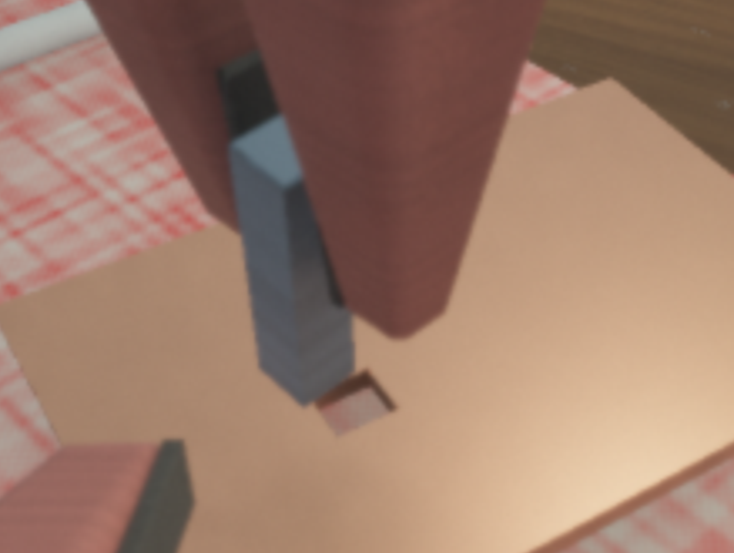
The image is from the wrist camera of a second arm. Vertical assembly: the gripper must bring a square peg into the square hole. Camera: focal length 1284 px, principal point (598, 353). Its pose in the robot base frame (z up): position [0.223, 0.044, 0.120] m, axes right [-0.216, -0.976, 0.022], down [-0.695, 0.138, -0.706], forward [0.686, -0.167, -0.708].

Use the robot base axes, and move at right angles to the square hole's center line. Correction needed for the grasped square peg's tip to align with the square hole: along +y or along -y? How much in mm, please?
-y, 4.1 mm
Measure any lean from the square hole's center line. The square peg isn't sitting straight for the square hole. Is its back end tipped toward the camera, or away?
Toward
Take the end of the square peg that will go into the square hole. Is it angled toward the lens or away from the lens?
Away from the lens
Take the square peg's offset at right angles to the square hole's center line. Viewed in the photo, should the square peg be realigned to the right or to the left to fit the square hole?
Right
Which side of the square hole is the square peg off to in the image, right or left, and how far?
Left, 4.3 mm
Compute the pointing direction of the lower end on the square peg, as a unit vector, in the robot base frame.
[0.16, 0.07, -0.98]
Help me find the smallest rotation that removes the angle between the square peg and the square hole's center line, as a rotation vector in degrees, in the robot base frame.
[-4, 9, 0]
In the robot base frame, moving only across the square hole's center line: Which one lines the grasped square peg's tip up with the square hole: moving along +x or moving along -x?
+x
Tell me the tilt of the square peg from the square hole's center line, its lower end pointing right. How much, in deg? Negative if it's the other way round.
-4
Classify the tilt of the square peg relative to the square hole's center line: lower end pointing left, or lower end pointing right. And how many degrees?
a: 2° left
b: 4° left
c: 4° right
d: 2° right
b
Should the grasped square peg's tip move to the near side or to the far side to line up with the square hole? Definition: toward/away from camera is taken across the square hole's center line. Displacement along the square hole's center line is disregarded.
far side
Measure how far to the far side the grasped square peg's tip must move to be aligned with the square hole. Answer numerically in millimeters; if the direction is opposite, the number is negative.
4.1
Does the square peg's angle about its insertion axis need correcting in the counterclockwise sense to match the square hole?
No.
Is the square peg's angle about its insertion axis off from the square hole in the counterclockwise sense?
Yes.
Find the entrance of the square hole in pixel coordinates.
(352, 401)
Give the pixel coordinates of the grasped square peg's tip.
(307, 371)
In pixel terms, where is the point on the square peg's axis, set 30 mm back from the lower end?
(290, 174)
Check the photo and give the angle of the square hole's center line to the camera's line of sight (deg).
44°
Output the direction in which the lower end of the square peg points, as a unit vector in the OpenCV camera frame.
[-0.13, 0.60, 0.79]
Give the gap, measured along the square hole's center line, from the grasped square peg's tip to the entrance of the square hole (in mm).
10.2 mm
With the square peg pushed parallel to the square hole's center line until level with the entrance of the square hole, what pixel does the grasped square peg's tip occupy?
(320, 433)
